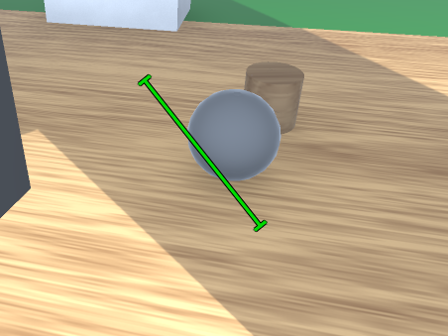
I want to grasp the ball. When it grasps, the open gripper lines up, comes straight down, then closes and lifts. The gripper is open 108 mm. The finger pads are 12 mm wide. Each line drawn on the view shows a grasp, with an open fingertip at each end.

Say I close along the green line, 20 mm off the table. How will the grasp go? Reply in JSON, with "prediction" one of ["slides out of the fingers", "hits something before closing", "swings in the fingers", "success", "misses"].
{"prediction": "slides out of the fingers"}
